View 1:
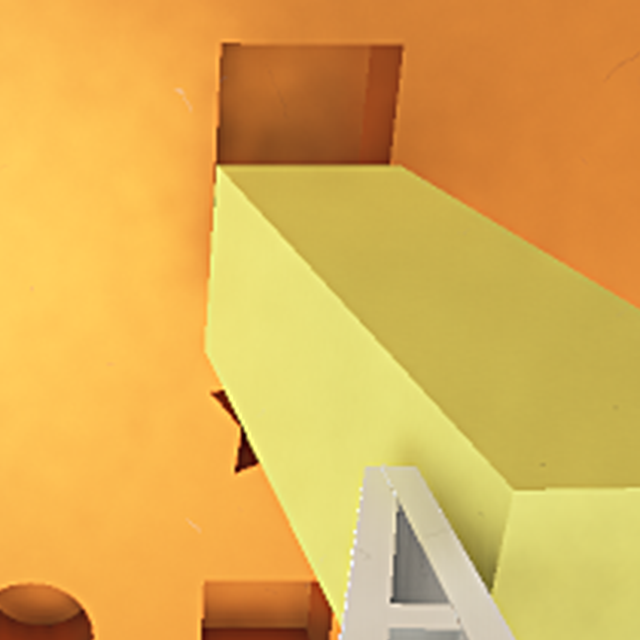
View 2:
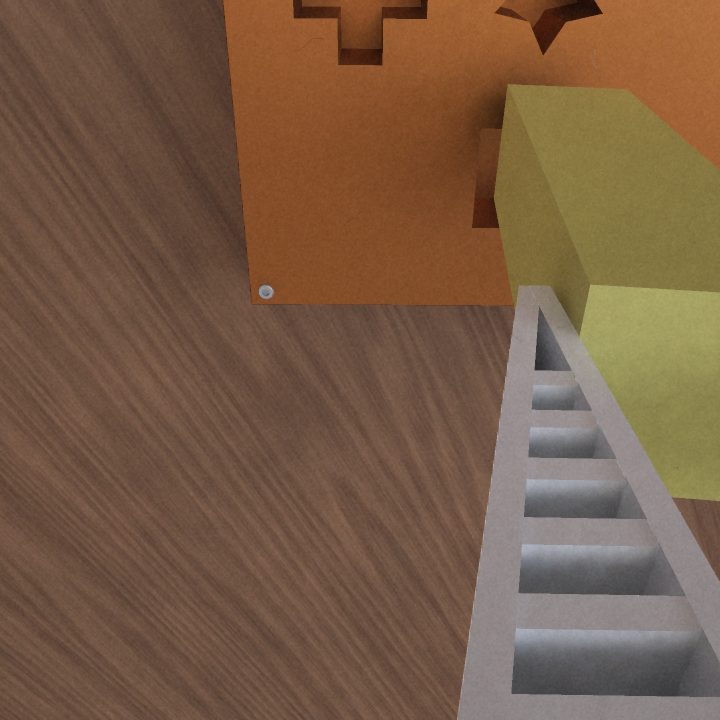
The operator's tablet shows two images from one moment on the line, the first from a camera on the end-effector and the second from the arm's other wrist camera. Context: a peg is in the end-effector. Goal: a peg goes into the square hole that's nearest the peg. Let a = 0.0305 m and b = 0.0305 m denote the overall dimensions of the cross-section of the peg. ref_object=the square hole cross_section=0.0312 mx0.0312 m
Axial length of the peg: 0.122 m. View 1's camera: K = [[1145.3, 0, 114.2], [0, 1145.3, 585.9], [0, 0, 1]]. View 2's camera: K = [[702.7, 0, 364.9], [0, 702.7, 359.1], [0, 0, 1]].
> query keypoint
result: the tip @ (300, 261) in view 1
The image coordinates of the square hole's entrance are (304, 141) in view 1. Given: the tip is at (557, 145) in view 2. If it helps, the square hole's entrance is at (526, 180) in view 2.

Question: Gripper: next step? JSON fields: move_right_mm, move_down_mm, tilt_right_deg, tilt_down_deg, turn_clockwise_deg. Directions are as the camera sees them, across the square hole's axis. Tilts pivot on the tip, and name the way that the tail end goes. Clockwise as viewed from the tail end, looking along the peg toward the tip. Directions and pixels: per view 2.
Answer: {"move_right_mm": -2.4, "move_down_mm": 16.3, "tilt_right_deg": 5, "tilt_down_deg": 1, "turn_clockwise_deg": -1}
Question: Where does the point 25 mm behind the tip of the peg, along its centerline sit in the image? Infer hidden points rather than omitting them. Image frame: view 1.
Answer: (338, 303)
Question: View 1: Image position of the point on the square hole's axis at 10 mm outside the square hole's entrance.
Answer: (313, 149)
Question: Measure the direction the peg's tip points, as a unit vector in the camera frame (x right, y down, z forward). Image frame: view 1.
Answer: [-0.09, -0.50, 0.86]
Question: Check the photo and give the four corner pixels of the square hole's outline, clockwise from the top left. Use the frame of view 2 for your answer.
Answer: (480, 128), (586, 129), (569, 228), (471, 227)
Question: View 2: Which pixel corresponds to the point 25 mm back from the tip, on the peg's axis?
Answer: (571, 173)
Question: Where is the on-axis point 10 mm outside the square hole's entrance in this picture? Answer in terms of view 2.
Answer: (533, 191)
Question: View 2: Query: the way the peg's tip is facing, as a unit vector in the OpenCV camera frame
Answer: [0.09, -0.52, 0.85]
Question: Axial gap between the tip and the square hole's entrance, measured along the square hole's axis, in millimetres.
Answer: 20 mm
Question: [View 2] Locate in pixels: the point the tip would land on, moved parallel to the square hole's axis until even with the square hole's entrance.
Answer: (541, 126)
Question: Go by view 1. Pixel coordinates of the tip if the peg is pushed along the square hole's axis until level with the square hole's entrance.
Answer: (284, 235)
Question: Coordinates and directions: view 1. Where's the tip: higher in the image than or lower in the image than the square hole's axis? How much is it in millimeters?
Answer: 16 mm lower
